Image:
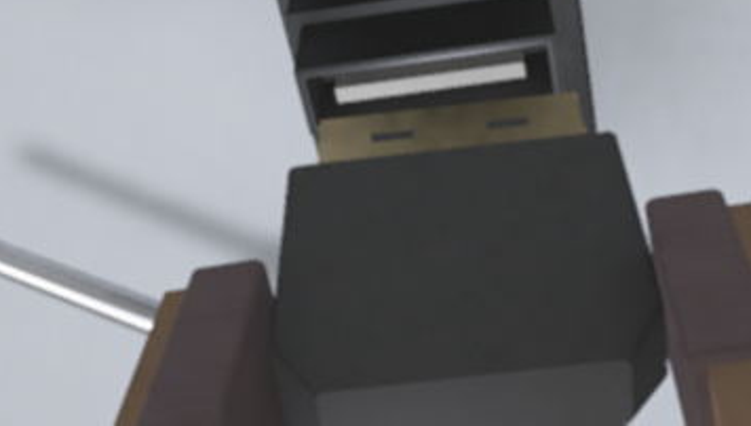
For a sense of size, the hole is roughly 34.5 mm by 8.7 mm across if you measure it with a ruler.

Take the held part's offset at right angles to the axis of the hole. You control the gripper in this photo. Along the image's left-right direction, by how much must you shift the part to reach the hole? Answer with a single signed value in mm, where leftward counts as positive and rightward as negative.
+2.8 mm

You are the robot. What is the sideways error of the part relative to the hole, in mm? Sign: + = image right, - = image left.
+2.8 mm

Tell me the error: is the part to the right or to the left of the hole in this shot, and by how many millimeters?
To the right, 2.8 millimeters

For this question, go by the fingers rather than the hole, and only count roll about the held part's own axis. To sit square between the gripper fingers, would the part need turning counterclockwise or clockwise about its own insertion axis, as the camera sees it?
Counterclockwise

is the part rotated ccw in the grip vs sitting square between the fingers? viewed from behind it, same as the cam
no

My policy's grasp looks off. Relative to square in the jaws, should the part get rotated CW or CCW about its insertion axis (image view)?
CCW

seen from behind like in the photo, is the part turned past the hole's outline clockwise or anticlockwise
clockwise

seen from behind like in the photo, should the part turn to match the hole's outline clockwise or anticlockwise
anticlockwise

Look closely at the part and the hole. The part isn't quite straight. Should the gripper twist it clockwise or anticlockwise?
anticlockwise

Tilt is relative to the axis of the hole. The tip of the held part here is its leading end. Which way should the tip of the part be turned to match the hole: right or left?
Right

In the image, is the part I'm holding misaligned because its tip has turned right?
No

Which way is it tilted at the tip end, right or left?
left
